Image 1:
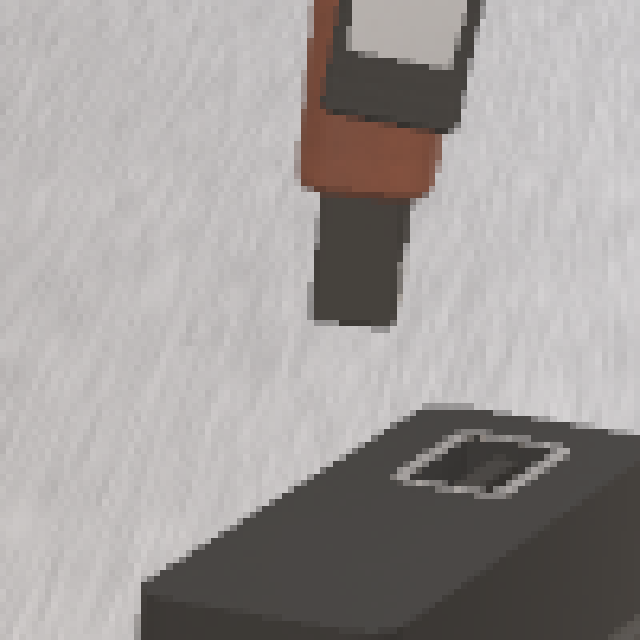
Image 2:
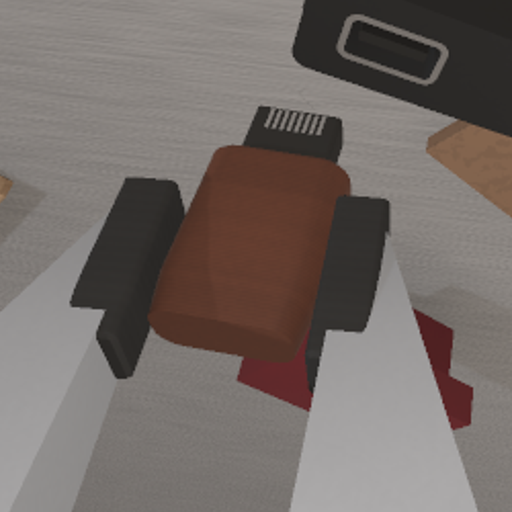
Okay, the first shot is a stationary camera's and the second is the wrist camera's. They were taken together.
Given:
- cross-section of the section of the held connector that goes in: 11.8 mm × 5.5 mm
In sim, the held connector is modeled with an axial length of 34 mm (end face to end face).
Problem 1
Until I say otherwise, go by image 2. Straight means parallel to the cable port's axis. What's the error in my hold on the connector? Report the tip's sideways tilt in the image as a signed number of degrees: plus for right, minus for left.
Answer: 3°
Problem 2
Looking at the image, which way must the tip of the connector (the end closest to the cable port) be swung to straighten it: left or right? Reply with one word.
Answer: left
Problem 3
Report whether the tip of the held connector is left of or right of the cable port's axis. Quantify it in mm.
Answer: left, 9.4 mm
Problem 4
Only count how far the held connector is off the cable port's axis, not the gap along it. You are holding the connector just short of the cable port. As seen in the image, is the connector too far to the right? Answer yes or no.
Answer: No
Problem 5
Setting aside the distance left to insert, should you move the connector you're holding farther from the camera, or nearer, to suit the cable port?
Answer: Nearer
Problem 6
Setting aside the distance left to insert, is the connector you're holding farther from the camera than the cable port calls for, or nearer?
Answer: Farther
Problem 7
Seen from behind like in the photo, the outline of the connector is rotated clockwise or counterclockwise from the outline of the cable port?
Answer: counterclockwise
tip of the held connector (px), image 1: (356, 309)
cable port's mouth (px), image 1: (482, 464)
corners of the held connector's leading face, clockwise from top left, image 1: (319, 288), (403, 296), (393, 330), (307, 322)
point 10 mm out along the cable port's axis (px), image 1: (494, 313)
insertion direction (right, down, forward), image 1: [-0.09, 0.97, 0.22]
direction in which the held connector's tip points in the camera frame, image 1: [-0.11, 0.98, 0.16]
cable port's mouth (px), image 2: (392, 50)
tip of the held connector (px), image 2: (301, 124)
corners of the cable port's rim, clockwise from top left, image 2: (354, 18), (443, 50), (427, 81), (342, 51)
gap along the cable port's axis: 6.5 mm
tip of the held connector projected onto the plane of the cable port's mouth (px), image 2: (311, 91)
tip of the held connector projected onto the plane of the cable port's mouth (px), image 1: (349, 405)
